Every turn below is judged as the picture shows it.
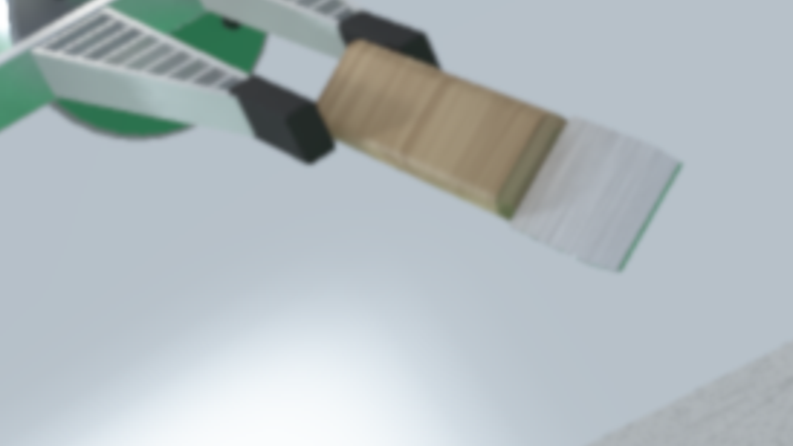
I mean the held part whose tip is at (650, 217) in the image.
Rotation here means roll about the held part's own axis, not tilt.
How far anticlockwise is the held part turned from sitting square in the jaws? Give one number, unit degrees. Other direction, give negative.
30

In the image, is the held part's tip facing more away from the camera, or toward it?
Toward

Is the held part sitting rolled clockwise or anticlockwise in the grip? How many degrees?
Anticlockwise, 30 deg
